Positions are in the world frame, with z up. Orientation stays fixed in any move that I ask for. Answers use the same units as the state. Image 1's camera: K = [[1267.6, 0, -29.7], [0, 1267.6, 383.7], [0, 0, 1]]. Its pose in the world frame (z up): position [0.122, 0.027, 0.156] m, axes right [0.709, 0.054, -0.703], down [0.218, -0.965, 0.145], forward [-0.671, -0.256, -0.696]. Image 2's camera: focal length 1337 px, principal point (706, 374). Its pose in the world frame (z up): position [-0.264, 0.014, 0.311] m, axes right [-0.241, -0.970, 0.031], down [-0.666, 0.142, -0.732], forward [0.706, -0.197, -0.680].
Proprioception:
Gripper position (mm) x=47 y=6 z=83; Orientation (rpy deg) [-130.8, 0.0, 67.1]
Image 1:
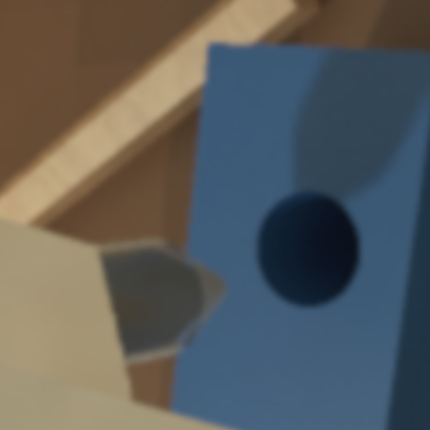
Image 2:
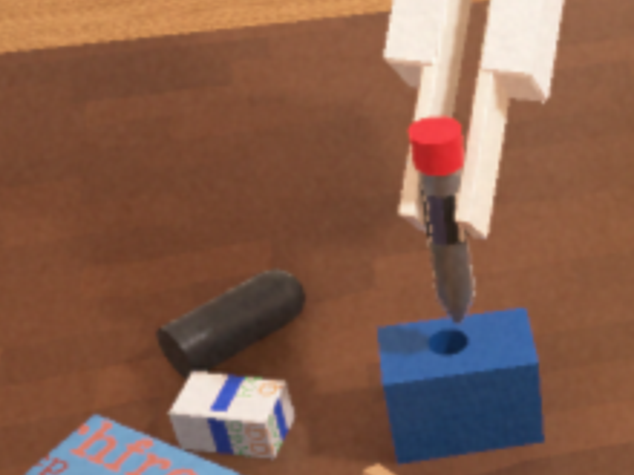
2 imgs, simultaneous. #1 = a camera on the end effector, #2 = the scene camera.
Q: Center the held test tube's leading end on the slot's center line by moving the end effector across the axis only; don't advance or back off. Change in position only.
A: x=4 y=4 z=0
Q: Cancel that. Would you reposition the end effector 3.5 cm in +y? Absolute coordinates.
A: x=47 y=41 z=83
